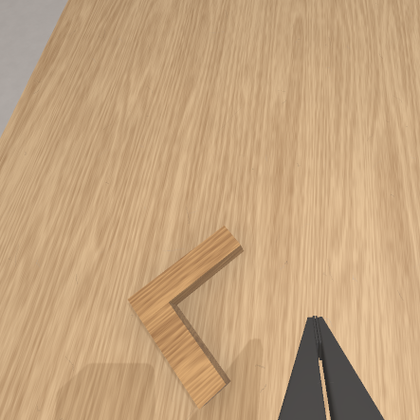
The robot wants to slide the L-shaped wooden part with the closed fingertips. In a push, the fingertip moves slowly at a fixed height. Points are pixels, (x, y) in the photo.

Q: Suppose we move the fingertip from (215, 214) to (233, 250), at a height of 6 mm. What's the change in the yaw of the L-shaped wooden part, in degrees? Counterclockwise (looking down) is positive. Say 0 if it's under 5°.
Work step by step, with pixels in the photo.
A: In the photo, it goes mostly down.
The center of mass is at (188, 306).
The push's line passes right of the center of mass.
Pushing down, right of the center of mass, turns it clockwise.
Answer: -24
